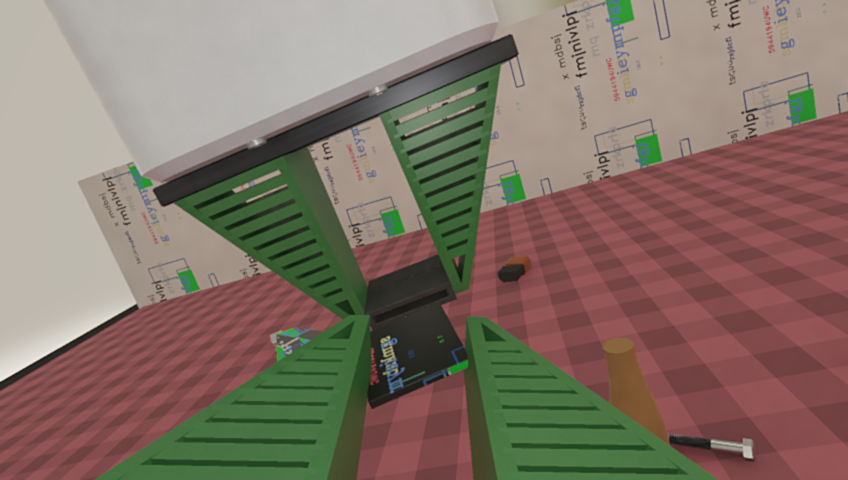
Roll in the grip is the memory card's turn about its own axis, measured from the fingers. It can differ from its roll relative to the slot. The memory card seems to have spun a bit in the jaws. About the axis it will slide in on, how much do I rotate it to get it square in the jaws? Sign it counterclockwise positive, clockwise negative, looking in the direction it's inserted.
-21.2°
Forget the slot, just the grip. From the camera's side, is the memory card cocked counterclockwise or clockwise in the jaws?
counterclockwise
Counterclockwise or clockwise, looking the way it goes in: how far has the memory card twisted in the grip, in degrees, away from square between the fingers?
counterclockwise, 21.2 degrees
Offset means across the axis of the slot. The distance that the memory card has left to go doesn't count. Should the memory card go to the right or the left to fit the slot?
It should go to the right.
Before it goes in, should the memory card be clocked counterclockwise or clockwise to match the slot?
counterclockwise
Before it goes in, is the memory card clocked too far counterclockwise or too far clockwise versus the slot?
clockwise
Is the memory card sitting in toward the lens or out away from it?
in
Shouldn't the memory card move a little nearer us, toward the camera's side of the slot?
No
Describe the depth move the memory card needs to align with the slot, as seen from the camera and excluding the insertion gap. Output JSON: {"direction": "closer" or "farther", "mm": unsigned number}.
{"direction": "farther", "mm": 2}
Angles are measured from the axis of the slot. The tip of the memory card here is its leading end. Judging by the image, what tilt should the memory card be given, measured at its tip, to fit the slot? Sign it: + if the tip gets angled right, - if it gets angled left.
7.8°
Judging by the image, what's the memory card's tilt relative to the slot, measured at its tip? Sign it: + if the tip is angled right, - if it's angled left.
-7.8°
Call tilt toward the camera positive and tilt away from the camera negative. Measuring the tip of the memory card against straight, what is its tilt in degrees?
-5.9°
